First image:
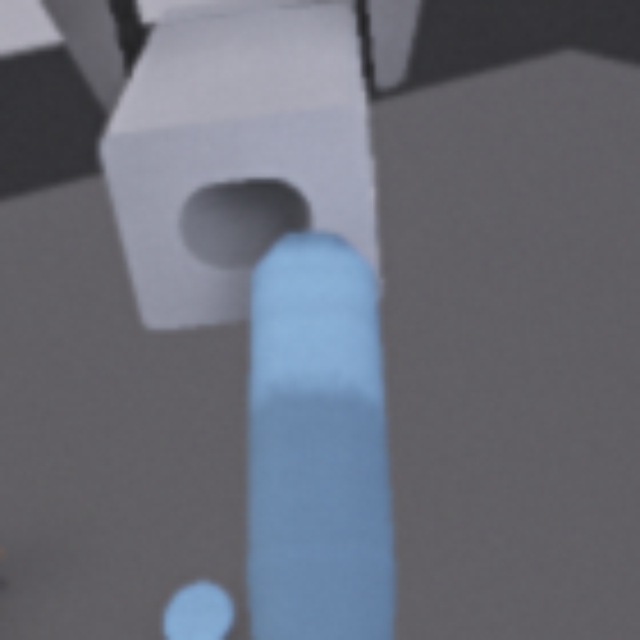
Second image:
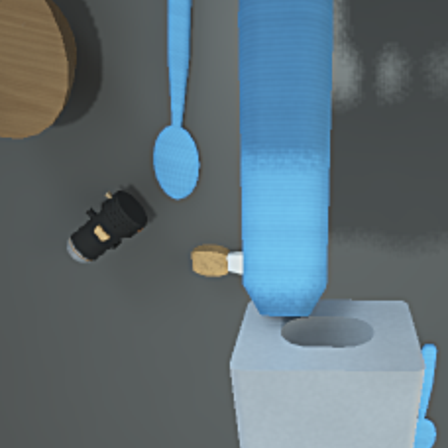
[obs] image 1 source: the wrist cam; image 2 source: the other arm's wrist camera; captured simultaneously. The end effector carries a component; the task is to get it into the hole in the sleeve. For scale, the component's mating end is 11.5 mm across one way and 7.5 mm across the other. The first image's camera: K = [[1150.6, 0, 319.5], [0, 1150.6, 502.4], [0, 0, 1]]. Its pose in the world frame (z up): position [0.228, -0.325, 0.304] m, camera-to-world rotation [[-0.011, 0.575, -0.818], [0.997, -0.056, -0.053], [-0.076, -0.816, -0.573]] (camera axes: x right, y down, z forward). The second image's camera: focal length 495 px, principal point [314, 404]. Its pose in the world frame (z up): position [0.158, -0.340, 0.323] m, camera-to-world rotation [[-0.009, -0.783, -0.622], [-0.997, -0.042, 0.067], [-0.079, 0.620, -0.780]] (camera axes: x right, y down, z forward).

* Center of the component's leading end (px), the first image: [313, 249]
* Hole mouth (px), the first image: [246, 224]
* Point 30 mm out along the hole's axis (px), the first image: [221, 391]
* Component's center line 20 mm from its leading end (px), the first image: [317, 421]
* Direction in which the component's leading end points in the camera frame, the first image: [-0.02, -0.85, 0.53]
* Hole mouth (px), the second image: [327, 331]
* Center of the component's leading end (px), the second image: [284, 314]
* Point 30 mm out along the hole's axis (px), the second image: [330, 62]
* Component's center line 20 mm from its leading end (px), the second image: [285, 157]
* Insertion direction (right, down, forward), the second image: [0.01, 0.80, 0.60]
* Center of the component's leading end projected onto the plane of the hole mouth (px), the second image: [285, 321]
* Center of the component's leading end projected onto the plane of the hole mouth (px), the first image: [313, 244]
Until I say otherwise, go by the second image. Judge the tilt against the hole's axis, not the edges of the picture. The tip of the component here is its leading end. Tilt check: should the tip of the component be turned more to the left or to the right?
right
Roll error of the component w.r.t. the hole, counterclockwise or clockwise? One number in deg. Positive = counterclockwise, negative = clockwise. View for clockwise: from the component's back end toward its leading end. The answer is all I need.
-7.7
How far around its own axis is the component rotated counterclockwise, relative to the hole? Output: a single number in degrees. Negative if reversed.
-7.7
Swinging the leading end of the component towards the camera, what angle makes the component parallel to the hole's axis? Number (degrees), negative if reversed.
-21.1
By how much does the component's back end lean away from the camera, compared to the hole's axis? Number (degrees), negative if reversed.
21.1
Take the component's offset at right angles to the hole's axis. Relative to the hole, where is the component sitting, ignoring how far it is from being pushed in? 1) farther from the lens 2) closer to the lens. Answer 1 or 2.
1
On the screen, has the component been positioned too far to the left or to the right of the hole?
It has been positioned too far to the left.
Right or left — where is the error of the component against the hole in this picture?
Left
